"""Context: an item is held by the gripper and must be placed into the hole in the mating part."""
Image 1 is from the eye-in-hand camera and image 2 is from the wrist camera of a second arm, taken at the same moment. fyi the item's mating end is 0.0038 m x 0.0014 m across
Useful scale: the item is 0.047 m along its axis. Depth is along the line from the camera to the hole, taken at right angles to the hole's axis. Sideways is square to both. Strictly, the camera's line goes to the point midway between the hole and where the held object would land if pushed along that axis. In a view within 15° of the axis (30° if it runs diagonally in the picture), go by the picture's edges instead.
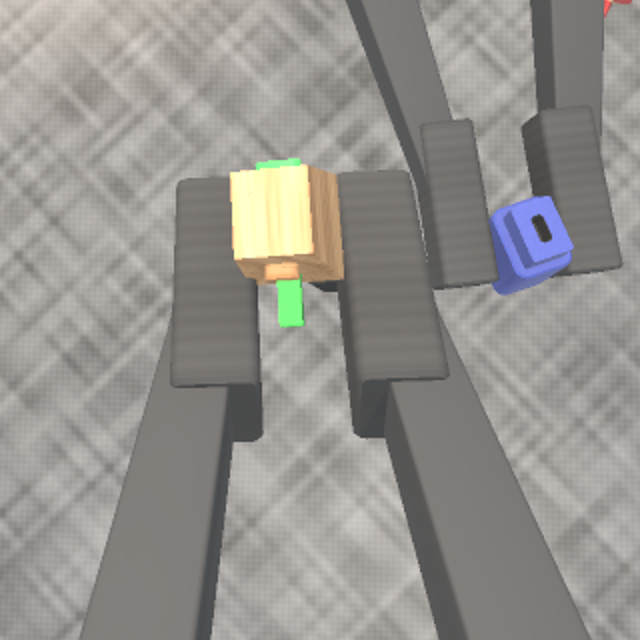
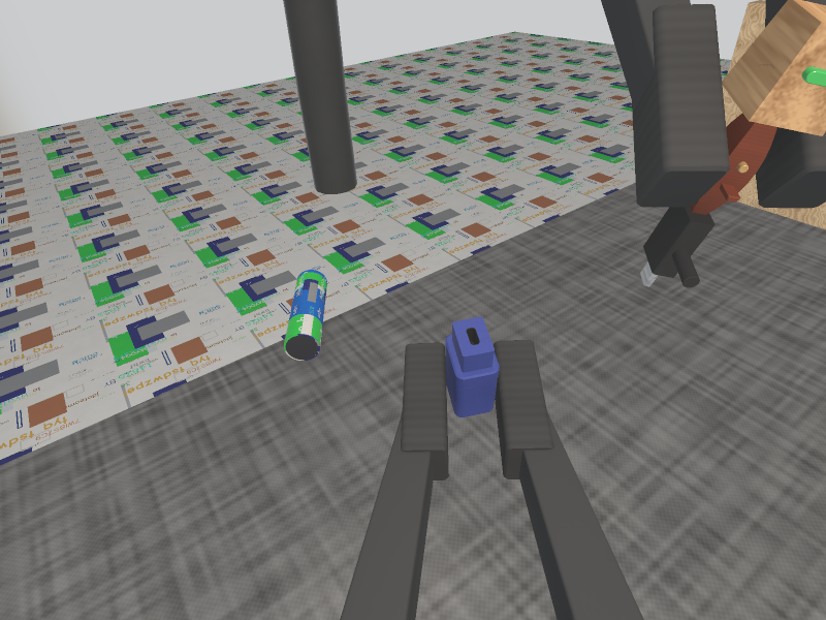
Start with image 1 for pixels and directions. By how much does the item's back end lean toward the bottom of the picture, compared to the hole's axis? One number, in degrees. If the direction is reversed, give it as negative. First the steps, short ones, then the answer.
Tip at (340, 267)
30 mm back along its center line: (302, 236)
If it were straight, that would be at (354, 219)
The difference has a component of 14.8 px toward the bottom of the picture
At about 8.31 px/mm, that's 14.8 / 8.31 = 1.8 mm
Its back end leans asin(1.8 / 30) = 3° that way, so its tip points toward the top of the picture
=> +3

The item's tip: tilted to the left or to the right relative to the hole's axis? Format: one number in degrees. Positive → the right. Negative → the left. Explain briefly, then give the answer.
Tip at (340, 267)
30 mm back along its center line: (302, 236)
If it were straight, that would be at (354, 219)
The difference has a component of 52.8 px to the left
At about 8.52 px/mm, that's 52.8 / 8.52 = 6.2 mm
Its back end leans asin(6.2 / 30) = 12° that way, so its tip points to the right
=> +12

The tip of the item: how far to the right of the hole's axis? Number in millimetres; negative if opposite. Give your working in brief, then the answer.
Tip at (340, 267), hole at (541, 228)
Gap along the axis ≈ 11.4 mm
Pushed straight in, it lands at (336, 280)
Its miss has a component of 208.8 px to the left
Scale that way ≈ 6.42 px/mm
Offset = 208.8 / 6.42 = 32.5 mm
=> -32.5

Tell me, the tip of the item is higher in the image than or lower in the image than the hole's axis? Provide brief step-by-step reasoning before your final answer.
Tip at (340, 267), hole at (541, 228)
Gap along the axis ≈ 11.4 mm
Pushed straight in, it lands at (336, 280)
Its miss has a component of 49.2 px toward the bottom of the picture
Scale that way ≈ 6.28 px/mm
Offset = 49.2 / 6.28 = 7.8 mm
=> lower

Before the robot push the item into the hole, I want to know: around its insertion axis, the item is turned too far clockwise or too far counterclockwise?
Too far clockwise

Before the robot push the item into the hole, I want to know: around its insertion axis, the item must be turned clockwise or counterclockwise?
Counterclockwise
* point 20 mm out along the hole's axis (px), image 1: (577, 196)
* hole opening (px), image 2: (472, 336)
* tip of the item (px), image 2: (645, 279)
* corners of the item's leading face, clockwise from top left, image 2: (639, 272), (646, 273), (650, 287), (643, 286)
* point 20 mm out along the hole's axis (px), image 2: (477, 270)
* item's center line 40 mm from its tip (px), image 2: (793, 74)
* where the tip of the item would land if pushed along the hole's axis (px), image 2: (628, 316)

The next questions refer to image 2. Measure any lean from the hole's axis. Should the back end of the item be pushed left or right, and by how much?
Left, 11°

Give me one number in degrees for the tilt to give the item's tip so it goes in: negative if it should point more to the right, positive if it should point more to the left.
-11°
